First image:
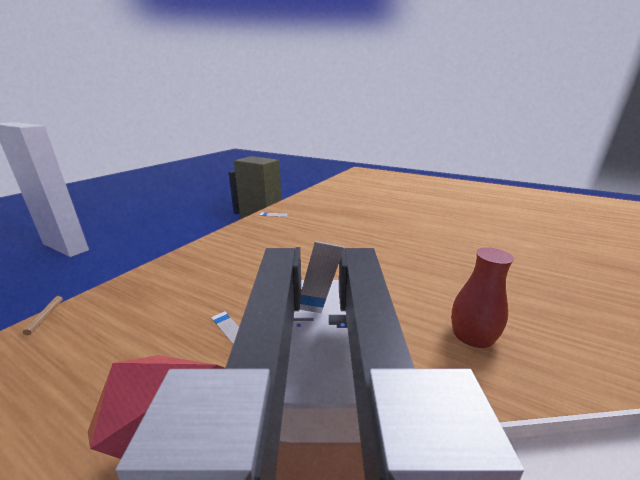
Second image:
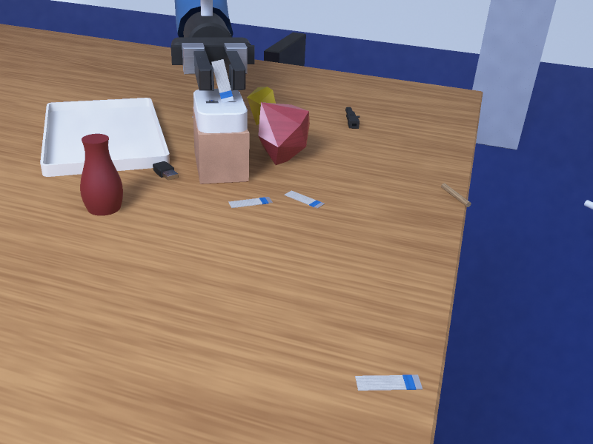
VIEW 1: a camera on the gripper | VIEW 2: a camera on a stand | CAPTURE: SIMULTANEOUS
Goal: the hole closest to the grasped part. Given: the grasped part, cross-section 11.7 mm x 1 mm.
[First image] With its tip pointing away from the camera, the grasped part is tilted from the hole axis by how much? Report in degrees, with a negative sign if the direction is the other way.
13

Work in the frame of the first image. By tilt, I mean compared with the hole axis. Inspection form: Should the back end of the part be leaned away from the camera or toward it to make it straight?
The back end should be leaned 13° away from the camera.
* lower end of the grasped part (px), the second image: [227, 101]
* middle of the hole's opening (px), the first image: [299, 319]
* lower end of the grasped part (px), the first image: [309, 310]
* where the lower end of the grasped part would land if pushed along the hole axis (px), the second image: [227, 103]
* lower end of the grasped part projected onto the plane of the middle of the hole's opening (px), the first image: [309, 313]
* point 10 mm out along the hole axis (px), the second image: [231, 91]
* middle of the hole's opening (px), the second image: [231, 101]
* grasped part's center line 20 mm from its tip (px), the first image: [318, 280]
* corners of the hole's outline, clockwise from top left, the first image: [285, 318], [313, 318], [313, 320], [285, 320]

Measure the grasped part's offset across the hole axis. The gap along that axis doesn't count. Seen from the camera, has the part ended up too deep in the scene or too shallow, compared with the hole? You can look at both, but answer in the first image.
Too deep
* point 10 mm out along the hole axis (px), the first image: [298, 301]

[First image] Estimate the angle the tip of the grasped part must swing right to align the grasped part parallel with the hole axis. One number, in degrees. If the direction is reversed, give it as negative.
12

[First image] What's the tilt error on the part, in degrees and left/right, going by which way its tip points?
12° left

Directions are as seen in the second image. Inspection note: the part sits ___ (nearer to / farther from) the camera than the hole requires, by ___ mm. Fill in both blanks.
Nearer to, 5 mm

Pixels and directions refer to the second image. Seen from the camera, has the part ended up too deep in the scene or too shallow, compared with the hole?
Too shallow
